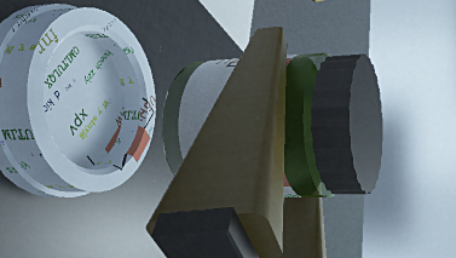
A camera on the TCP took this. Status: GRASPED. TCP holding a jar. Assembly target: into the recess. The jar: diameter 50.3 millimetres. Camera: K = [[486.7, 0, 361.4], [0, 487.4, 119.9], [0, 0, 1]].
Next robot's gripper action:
Tilt the jar's rear end 5° farther from the camera, pivoting on its leading end. Move the jar 11.9 mm up in the image and 1.9 mm closer to the camera. Then push it straight in.
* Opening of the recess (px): (103, 100)
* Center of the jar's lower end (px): (201, 129)
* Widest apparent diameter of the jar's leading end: 124 px
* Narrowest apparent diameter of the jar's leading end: 70 px
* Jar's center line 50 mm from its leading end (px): (327, 125)
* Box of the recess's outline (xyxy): [48, 30, 144, 169]
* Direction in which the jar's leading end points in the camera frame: [-0.97, 0.03, 0.25]
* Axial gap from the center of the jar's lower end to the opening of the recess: 38.9 mm
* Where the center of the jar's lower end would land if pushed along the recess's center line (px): (107, 131)
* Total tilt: 5°
